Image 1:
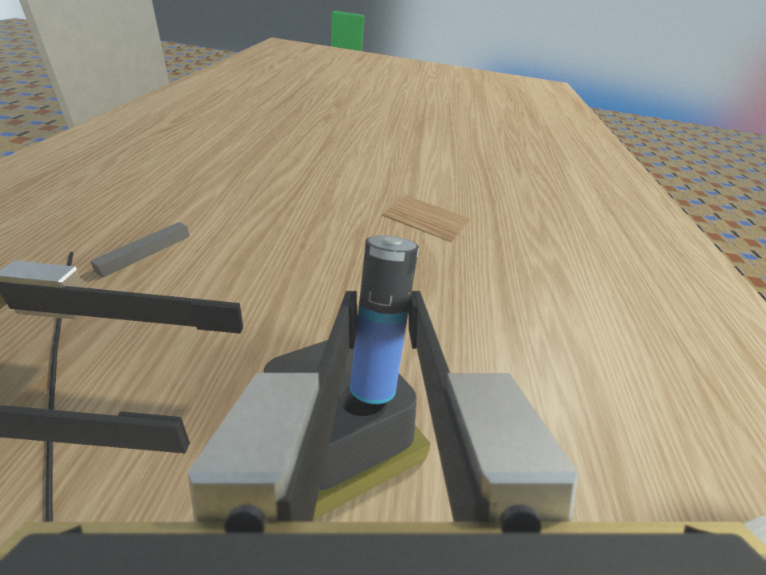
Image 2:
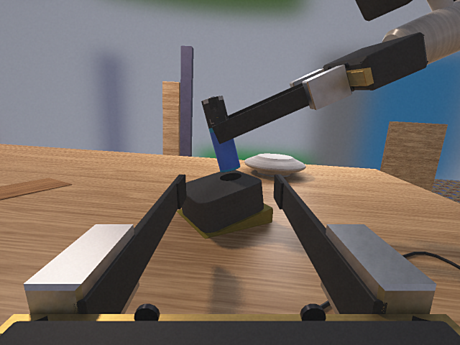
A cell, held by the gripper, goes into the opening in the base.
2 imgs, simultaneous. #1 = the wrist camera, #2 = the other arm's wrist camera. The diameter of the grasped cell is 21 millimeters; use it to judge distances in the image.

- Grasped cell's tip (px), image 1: [372, 389]
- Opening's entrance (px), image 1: [363, 398]
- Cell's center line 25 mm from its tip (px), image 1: [379, 342]
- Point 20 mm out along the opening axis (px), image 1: [362, 365]
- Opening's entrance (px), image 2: [230, 176]
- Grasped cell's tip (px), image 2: [230, 169]
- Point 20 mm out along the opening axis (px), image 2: [228, 157]
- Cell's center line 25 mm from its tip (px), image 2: [224, 145]
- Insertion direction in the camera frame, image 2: [0.12, 0.94, 0.33]
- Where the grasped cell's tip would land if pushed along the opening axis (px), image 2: [231, 175]
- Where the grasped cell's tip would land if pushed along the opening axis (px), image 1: [372, 399]
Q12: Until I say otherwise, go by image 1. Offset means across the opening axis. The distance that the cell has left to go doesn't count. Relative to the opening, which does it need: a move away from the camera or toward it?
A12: away
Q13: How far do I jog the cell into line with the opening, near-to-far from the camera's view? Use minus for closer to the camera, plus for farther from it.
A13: +1.0 mm
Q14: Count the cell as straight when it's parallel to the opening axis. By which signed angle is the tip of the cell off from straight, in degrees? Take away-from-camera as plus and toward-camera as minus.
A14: -7°
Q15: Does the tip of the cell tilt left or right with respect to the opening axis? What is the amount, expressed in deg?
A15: 7 degrees left
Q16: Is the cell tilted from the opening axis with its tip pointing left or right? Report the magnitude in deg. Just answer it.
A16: 7 degrees left
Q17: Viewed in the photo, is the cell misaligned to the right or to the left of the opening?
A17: Right
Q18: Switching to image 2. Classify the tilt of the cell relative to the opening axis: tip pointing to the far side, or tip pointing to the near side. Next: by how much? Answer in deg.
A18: 7 degrees to the near side
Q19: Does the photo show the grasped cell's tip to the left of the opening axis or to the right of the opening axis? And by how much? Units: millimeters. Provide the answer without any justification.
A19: 0.8 mm right
